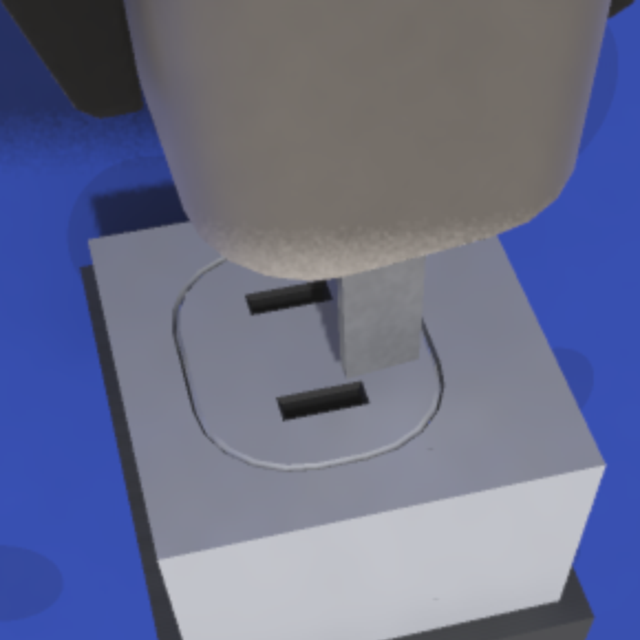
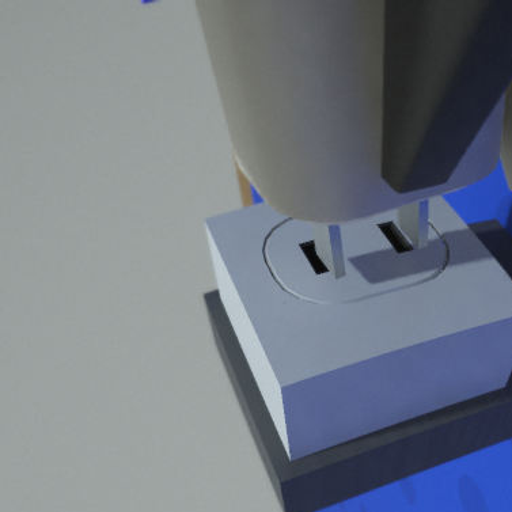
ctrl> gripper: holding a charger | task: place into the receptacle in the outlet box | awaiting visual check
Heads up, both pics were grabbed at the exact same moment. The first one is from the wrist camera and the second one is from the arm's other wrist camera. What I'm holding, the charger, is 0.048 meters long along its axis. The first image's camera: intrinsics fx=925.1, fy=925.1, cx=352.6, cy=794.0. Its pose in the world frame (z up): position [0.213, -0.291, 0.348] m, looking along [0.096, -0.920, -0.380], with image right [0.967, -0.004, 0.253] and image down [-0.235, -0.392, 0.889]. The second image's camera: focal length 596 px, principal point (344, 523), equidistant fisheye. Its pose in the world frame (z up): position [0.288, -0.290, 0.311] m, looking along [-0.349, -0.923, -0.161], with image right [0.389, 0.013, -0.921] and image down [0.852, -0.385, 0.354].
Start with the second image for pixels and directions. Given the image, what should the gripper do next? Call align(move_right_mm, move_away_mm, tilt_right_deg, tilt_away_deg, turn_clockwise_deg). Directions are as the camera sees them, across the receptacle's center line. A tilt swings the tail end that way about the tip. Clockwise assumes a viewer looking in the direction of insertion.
align(-2.3, 4.1, 6, 0, 3)
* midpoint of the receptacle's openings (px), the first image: (305, 347)
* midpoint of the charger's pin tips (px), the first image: (356, 307)
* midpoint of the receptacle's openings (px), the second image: (356, 246)
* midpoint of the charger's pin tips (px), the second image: (372, 251)
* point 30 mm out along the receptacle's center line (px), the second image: (363, 62)
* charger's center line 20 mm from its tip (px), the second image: (362, 129)
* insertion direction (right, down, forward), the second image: [-0.01, 0.38, 0.92]
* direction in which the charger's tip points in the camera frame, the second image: [0.09, 0.39, 0.92]
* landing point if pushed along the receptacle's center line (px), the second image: (371, 265)
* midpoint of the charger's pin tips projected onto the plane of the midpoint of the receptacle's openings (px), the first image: (356, 335)
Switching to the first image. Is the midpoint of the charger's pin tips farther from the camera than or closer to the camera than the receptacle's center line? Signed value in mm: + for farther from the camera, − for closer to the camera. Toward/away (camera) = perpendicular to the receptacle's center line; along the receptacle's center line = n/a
1.3
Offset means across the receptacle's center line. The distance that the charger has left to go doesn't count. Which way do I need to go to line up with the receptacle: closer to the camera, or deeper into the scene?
Closer to the camera.
